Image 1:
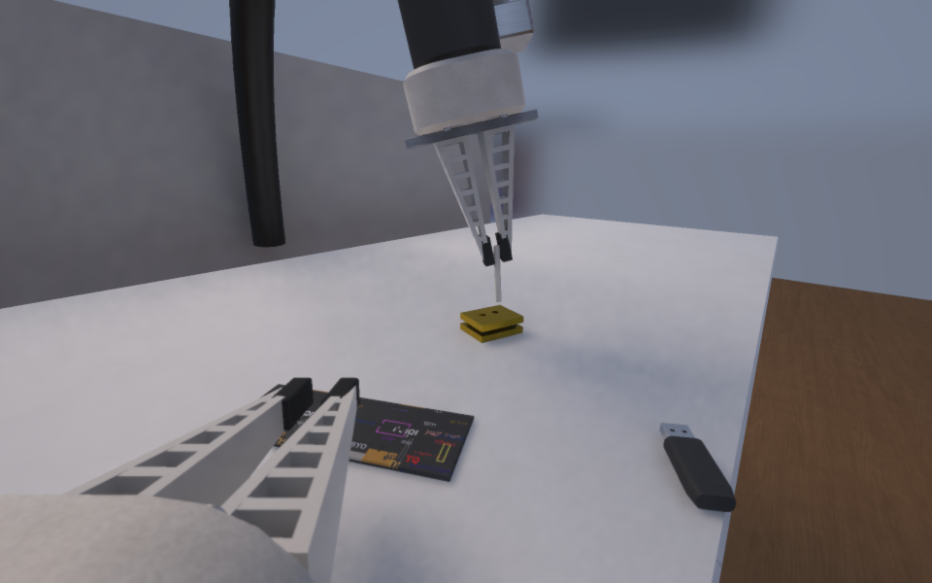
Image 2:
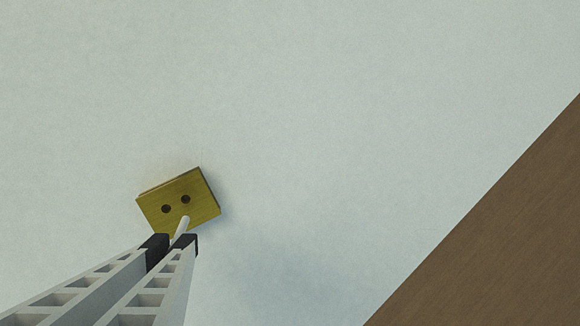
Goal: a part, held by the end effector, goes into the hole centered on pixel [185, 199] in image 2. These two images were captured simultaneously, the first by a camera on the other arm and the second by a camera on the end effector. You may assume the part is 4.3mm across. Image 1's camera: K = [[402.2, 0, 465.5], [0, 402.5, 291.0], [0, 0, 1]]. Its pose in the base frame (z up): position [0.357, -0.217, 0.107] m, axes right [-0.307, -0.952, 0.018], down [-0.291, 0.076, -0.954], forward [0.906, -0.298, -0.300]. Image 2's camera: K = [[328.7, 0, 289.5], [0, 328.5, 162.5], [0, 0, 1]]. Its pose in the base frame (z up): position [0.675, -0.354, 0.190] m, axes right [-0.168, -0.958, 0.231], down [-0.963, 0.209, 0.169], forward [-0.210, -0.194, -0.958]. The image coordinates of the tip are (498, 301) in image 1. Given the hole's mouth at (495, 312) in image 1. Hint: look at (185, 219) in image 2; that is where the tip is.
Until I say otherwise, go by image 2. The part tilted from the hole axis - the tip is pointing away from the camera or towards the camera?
towards
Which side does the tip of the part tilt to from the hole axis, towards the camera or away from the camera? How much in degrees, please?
towards, 6 degrees
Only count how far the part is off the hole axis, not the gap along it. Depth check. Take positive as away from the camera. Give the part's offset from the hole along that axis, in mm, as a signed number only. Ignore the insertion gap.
+7.4
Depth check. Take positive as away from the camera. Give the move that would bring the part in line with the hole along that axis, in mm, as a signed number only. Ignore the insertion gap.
-7.4
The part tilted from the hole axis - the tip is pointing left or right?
right
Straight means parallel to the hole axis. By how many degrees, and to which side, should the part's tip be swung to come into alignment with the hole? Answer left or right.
4 degrees, left
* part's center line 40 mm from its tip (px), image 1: (496, 249)
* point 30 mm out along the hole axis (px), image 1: (496, 274)
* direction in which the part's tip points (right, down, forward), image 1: [0.07, 0.92, 0.39]
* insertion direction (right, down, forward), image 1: [-0.02, 0.95, 0.30]
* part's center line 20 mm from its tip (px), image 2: (178, 236)
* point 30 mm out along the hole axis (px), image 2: (181, 216)
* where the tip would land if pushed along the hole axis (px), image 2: (187, 212)
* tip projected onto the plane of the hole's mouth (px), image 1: (498, 315)
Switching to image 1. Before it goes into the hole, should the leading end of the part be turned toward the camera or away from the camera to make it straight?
toward
